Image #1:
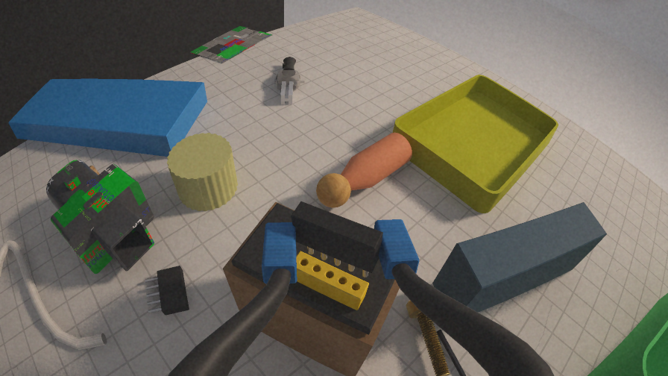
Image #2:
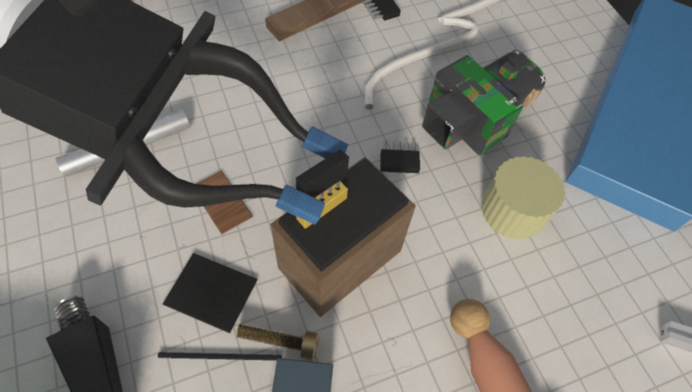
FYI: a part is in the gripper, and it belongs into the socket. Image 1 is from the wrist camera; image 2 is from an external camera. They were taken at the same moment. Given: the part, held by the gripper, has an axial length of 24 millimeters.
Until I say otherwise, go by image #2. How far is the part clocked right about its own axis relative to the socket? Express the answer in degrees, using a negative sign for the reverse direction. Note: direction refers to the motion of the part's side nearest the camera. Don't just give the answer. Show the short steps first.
Across its bottom, its midline runs from [304, 209] to [339, 185]
Matched to the socket, that would run from [303, 208] to [339, 185]
So it's rolled about 0°
Answer: 0
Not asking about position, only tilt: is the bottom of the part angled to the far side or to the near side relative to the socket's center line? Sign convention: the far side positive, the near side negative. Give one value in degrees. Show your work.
If it were straight, the part would be seen about 30° from end-on
It's seen about 35° from end-on
Its upper end leans 35 - 30 = 5° to the far side, so its bottom points to the near side
Answer: -5
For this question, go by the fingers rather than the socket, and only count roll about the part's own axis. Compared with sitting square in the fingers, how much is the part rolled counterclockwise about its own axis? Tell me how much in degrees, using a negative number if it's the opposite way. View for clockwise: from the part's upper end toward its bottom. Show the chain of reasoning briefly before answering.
Across its bottom, its midline runs from [304, 209] to [339, 185]
Square in the fingers, that would run from [314, 215] to [329, 179]
So it's rolled about 31° clockwise
Answer: -31
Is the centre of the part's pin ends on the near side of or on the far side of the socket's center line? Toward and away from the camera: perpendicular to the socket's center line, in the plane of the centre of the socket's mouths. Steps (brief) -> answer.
Image #2: bottom at [321, 196], socket at [322, 198]
Image #1: bottom at [337, 263], socket at [329, 274]
Let g be the gap along the axis, d the offset away from image #2's camera, and s the offset to the right in image #2
s ≈ -0.1 mm
In image #2 it looks 0.9 mm out along the axis: 0.49 g + 0.87 d = 0.9
In image #1 it looks 4.1 mm out along the axis: 0.48 g - 0.42 d + 0.77 s = 4.1
Solving: g = 6.4 mm, d = -2.6 mm
Answer: near side
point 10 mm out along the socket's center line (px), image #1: [331, 260]
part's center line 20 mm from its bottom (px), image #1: [336, 230]
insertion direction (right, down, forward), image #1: [-0.07, 0.67, 0.74]
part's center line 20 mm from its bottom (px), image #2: [322, 171]
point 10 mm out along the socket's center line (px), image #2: [322, 188]
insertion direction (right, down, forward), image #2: [-0.04, 0.50, 0.87]
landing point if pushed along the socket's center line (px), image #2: [321, 203]
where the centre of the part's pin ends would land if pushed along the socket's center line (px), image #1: [336, 272]
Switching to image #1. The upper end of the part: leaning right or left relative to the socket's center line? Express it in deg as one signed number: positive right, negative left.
-5
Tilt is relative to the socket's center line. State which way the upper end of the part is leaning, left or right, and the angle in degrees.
Left, 5 degrees
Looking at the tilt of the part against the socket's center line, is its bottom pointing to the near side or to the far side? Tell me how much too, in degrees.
far side, 2°
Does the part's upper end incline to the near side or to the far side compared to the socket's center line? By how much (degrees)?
near side, 2°
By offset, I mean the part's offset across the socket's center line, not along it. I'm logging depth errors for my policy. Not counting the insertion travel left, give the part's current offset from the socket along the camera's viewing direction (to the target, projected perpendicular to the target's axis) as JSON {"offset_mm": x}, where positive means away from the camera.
{"offset_mm": 1.2}
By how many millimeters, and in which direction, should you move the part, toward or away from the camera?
1.2 mm toward the camera
